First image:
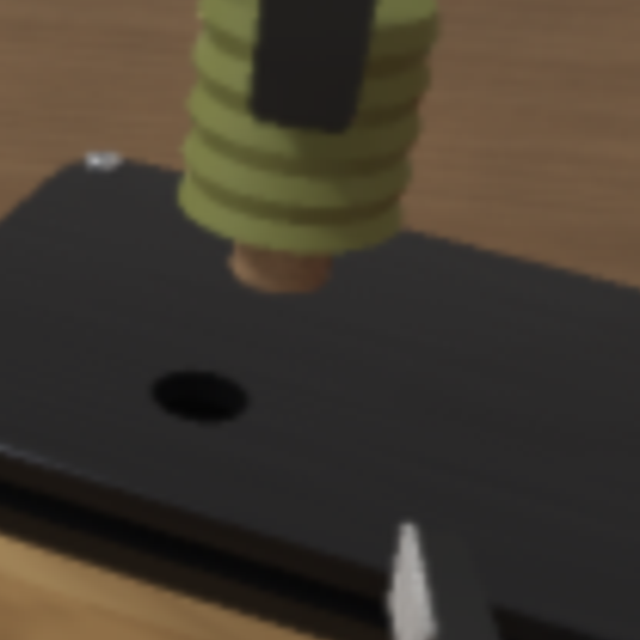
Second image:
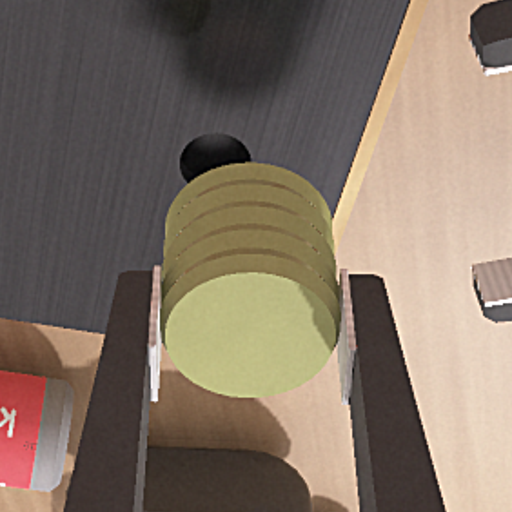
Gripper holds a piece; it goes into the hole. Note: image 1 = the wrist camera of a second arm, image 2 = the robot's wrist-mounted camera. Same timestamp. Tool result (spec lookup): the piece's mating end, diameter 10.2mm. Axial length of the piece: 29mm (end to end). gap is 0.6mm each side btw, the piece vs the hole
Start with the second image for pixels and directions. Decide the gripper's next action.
Shift the piece 4.6 mm left and 6.3 mm to the far side. Then guide it straight in.
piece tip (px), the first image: [279, 272]
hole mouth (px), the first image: [200, 395]
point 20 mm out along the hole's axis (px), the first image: [224, 235]
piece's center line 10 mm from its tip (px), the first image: [294, 181]
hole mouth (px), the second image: [215, 164]
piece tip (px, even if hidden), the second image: [248, 199]
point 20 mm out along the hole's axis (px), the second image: [217, 241]
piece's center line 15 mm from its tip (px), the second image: [249, 267]
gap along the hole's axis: 18.9 mm
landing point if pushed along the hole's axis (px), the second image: [244, 127]
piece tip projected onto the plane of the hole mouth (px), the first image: [253, 425]
